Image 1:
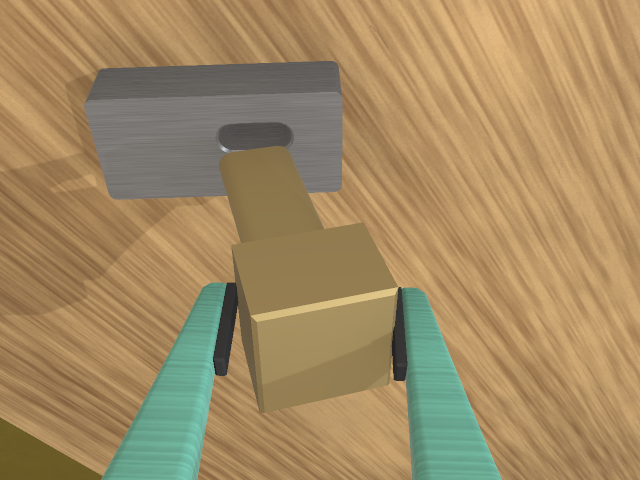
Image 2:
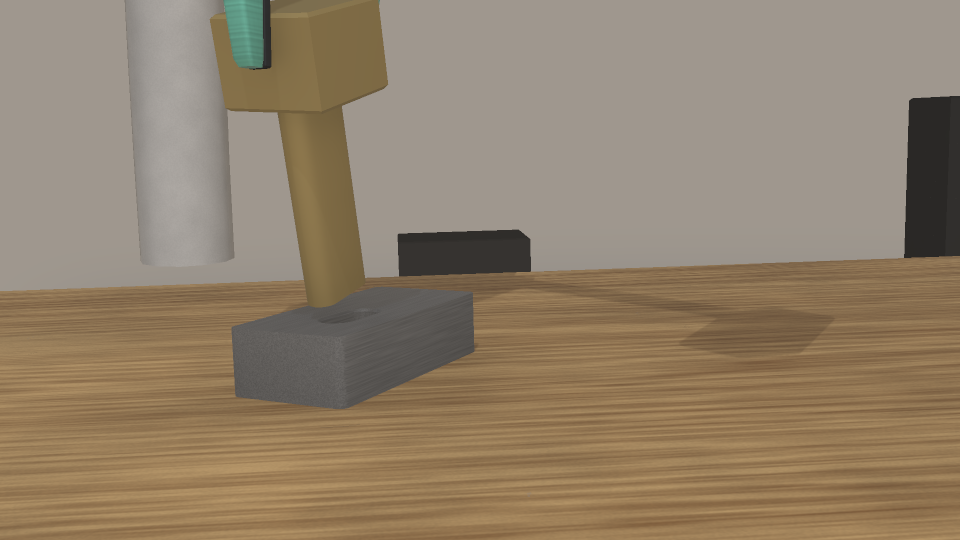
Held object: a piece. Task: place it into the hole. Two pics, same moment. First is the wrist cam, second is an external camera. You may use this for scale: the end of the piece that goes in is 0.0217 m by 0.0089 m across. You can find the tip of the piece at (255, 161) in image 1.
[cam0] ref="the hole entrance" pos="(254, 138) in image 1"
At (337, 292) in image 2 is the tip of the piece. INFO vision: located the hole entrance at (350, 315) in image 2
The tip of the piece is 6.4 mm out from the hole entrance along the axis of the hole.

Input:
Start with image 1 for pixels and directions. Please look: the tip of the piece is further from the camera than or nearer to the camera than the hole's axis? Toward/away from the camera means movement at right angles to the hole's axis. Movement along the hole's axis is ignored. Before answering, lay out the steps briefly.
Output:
Image 1: tip at (255, 161), hole at (254, 138)
Image 2: tip at (337, 292), hole at (350, 315)
Let g be the gap along the axis, d the offset away from image 1's camera, and s the offset to the right in image 1
s ≈ 0.5 mm
In image 1 it looks 6.9 mm out along the axis: 0.55 g + 0.83 d = 6.9
In image 2 it looks 6.7 mm out along the axis: 0.98 g + 0.12 d - 0.13 s = 6.7
Solving: g = 6.4 mm, d = 4.1 mm
Answer: Further
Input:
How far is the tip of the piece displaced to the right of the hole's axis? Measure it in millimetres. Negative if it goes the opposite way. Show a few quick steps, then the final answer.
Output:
Tip at (255, 161), hole at (254, 138)
Gap along the axis ≈ 6.4 mm
Pushed straight in, it lands at (255, 149)
Its miss has a component of 1.8 px to the right
Scale that way ≈ 3.33 px/mm
Offset = 1.8 / 3.33 = 0.5 mm
Answer: 0.5
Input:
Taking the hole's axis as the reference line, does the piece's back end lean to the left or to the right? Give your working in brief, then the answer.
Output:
Tip at (255, 161)
50 mm back along its center line: (294, 268)
If it were straight, that would be at (247, 281)
The difference has a component of 46.0 px to the right
At about 4.13 px/mm, that's 46.0 / 4.13 = 11.1 mm
Its back end leans asin(11.1 / 50) = 13° that way, so its tip points to the left
Answer: Right
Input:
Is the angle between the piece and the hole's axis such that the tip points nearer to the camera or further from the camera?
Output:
Further
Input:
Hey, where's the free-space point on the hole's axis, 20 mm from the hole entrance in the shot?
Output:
(252, 178)
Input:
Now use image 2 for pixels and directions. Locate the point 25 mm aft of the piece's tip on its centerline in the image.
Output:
(324, 207)
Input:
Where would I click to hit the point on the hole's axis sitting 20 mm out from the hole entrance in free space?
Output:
(347, 244)
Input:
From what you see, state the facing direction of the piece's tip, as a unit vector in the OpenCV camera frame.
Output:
[0.09, 0.93, 0.36]
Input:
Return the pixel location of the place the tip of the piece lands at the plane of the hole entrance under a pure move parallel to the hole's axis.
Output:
(338, 314)
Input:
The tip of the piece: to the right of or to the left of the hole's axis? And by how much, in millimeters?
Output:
Left, 3.3 mm
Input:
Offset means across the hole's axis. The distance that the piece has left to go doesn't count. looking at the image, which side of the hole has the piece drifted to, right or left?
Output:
left
